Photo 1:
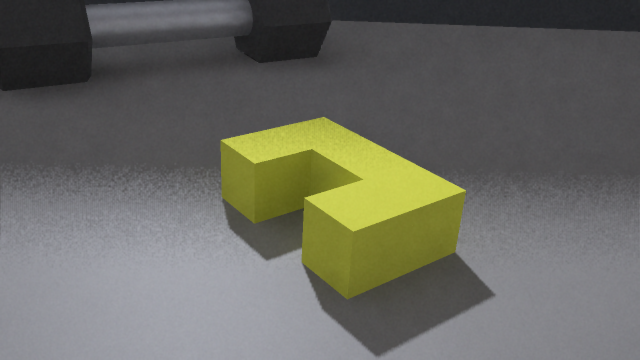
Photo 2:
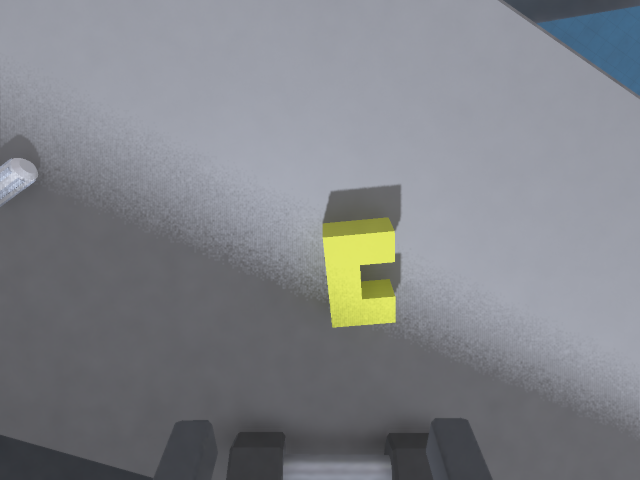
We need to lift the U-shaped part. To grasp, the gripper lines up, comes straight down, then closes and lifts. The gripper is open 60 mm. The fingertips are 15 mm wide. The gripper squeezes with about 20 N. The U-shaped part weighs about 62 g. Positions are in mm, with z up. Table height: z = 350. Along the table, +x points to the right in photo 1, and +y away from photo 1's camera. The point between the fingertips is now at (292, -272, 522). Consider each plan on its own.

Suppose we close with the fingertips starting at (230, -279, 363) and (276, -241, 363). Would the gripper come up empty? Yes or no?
No

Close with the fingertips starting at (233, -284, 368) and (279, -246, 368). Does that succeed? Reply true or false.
true

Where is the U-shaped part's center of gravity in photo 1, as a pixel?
(339, 192)

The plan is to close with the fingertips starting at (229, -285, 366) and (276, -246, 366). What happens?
It's held firmly, and lifts cleanly.

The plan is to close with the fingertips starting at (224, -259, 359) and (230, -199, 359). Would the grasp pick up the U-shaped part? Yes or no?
Yes
